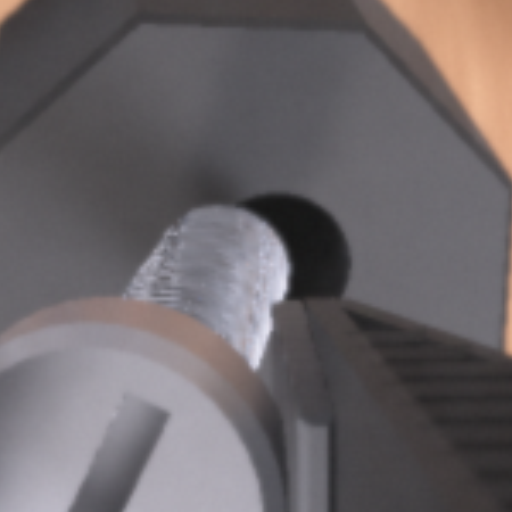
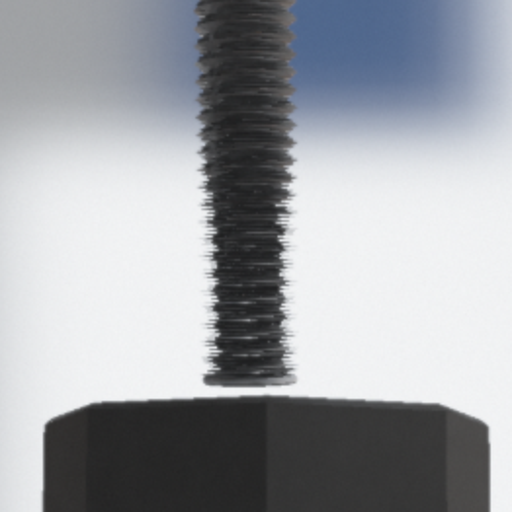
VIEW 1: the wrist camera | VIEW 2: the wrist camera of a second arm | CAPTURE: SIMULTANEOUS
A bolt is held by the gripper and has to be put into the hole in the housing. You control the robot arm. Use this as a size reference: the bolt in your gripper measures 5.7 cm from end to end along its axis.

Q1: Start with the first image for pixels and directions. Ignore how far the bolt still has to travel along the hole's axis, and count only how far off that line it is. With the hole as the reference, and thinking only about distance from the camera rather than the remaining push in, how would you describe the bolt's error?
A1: Closer to the camera than the target
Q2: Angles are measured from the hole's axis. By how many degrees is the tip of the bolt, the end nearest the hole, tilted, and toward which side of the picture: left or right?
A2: 8° to the right
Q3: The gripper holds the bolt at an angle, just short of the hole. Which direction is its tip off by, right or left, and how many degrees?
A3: Right, 8 degrees
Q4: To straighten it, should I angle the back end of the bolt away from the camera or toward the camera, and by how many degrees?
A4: Away from the camera, 8 degrees
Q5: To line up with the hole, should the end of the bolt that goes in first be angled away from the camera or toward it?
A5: toward
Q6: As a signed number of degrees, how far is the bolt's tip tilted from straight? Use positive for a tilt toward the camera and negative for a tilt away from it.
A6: -8°
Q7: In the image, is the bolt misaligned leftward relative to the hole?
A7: Yes
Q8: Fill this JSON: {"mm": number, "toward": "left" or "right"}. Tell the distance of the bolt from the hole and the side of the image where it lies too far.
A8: {"mm": 4, "toward": "left"}
